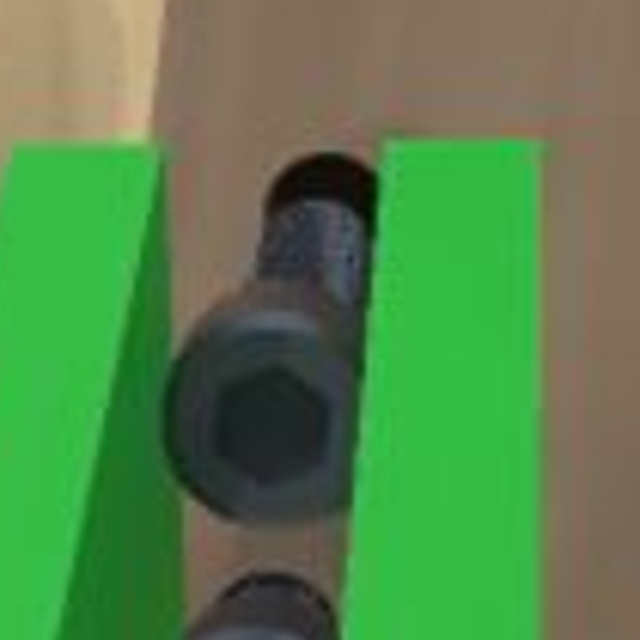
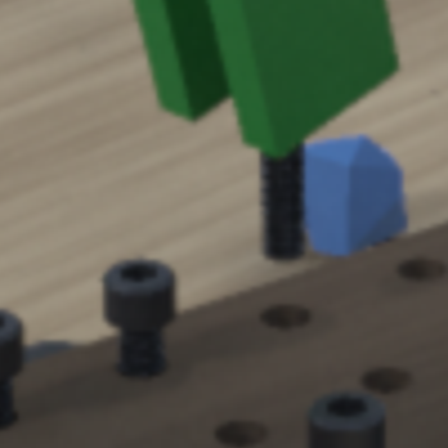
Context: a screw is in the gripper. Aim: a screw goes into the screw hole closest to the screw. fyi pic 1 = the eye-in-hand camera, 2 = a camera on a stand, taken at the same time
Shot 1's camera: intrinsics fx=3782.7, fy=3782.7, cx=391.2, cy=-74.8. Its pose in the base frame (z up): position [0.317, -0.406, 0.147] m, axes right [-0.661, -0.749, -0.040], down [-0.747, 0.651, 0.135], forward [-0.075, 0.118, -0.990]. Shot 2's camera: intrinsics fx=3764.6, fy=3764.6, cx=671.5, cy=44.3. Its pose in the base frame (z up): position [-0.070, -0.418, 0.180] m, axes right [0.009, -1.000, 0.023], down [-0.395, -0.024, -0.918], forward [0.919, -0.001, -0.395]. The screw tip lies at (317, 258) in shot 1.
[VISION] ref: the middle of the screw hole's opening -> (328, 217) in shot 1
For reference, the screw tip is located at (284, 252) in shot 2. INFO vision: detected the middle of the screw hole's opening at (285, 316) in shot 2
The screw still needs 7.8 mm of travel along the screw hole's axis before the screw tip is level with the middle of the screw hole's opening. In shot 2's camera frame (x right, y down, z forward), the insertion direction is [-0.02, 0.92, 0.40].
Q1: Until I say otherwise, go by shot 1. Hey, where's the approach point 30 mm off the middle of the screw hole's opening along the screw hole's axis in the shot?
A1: (279, 400)
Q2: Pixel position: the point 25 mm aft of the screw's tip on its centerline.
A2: (272, 423)
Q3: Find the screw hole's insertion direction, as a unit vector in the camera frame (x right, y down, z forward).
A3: [0.04, -0.13, 0.99]
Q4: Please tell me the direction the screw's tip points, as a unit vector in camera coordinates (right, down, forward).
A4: [0.04, -0.14, 0.99]
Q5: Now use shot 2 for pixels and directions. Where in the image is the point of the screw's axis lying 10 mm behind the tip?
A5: (282, 169)
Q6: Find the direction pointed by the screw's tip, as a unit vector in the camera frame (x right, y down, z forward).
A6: [-0.02, 0.92, 0.40]
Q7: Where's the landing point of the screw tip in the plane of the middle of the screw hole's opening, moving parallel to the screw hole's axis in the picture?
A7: (285, 316)
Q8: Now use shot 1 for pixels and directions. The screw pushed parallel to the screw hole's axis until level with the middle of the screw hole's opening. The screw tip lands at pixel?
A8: (328, 217)
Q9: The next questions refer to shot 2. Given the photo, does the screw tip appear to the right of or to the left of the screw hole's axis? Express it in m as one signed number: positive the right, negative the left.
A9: 0.0000
